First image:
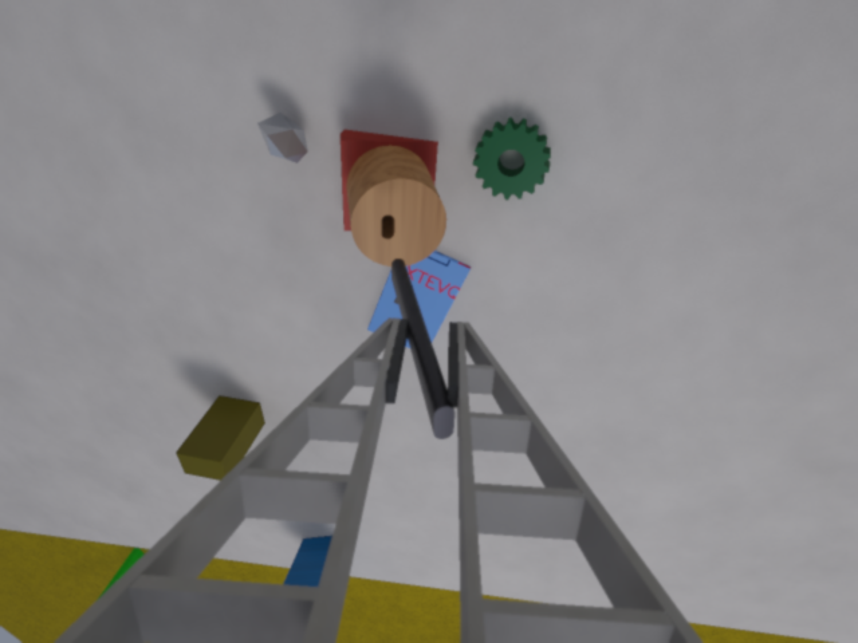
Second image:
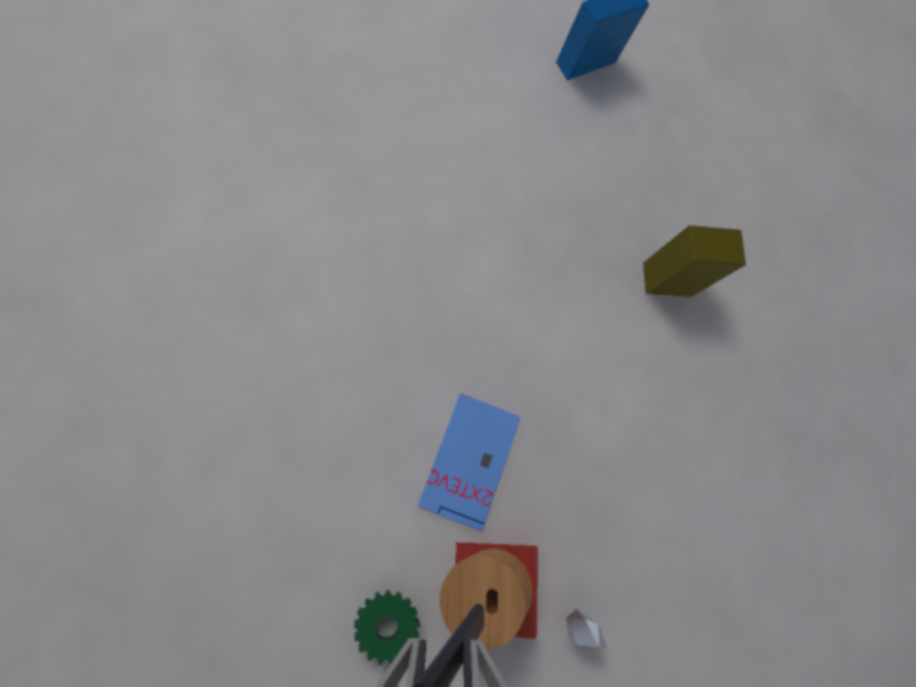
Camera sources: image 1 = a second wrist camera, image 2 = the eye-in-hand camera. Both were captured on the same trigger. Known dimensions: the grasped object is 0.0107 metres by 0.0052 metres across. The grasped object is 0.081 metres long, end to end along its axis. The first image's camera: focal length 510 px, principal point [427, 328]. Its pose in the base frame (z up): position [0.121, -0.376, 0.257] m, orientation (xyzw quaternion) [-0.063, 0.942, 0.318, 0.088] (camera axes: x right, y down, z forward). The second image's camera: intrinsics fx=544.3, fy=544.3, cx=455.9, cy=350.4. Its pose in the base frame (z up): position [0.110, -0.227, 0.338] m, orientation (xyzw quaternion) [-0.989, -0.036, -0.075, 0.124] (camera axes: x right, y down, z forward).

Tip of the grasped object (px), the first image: [398, 271]
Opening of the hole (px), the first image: [387, 227]
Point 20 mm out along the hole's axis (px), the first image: [393, 250]
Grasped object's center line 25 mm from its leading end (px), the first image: [408, 305]
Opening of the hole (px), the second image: [492, 601]
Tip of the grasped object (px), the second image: [478, 617]
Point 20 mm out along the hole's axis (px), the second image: [484, 609]
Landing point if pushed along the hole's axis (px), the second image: [492, 601]
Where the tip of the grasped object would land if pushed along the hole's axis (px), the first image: [387, 226]

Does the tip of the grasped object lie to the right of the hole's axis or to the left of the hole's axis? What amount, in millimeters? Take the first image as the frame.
0.0 mm

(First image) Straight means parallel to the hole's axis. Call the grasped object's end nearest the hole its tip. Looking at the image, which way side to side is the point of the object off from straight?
Left

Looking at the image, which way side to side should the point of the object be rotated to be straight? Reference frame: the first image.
Right

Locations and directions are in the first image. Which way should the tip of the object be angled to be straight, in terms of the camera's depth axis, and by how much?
Toward the camera, 4°

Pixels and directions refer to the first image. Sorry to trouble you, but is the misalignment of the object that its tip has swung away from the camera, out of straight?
Yes

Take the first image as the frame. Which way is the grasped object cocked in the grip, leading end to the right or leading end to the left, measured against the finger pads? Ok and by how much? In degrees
13° left

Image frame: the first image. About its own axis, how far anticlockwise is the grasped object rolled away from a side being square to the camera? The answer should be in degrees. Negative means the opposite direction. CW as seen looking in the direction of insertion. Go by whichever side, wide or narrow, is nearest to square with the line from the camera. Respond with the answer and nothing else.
-14

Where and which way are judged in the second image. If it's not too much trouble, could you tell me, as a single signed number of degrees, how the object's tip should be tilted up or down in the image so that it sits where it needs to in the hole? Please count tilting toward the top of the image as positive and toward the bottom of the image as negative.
-5°

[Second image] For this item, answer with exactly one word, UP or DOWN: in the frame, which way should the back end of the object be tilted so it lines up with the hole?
UP
